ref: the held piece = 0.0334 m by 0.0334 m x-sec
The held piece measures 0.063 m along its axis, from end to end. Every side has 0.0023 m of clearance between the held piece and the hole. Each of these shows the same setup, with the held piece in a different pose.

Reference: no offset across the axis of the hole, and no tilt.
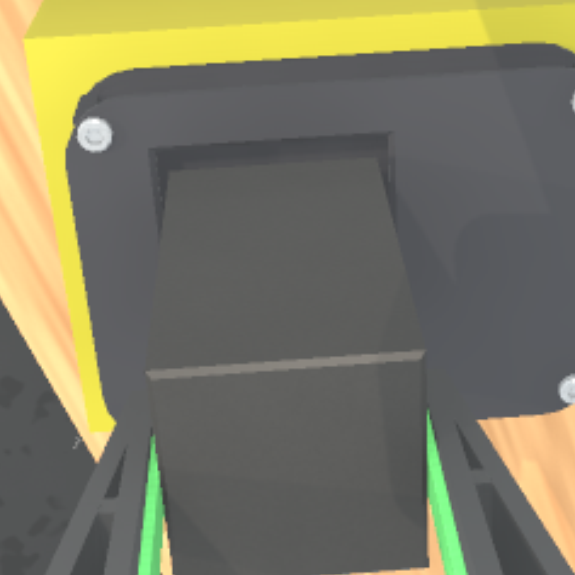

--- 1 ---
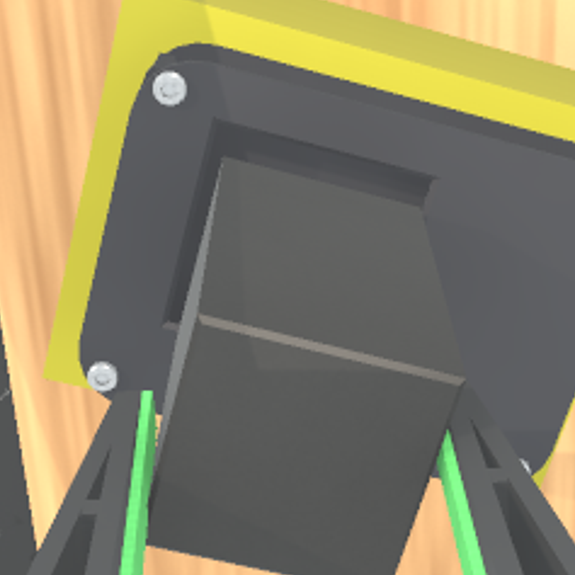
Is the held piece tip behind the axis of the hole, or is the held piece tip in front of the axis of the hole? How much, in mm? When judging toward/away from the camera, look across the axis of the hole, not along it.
0 mm
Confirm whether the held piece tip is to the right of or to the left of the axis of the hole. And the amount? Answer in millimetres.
0 mm
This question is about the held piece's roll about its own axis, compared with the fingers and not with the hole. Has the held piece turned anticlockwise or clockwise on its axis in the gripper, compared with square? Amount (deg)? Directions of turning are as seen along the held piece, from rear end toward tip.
19° clockwise
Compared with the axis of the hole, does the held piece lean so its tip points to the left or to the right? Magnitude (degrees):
0°
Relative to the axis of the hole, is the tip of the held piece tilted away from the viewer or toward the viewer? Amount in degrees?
0°
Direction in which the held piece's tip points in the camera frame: [-0.03, -0.41, 0.91]

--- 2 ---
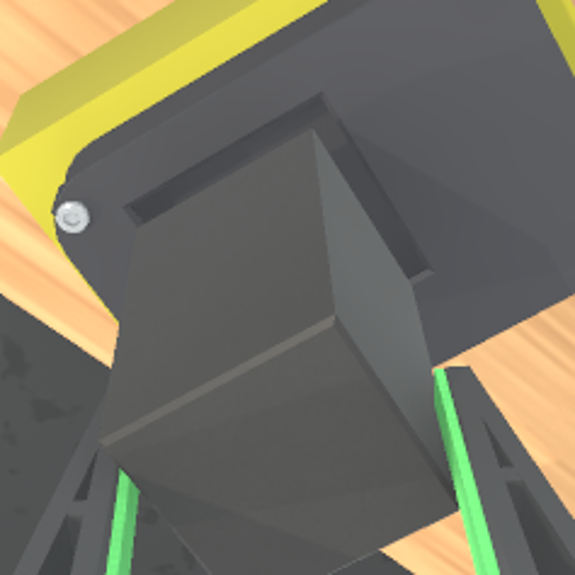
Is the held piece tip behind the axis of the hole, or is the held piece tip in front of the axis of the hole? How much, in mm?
2 mm in front
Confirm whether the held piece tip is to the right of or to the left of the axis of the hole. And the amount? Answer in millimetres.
1 mm left
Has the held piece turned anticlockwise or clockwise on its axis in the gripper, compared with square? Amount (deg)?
27° anticlockwise
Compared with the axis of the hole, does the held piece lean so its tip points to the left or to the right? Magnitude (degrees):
0°
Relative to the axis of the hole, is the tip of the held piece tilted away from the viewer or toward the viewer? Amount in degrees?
0°
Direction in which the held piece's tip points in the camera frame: [-0.06, -0.48, 0.88]
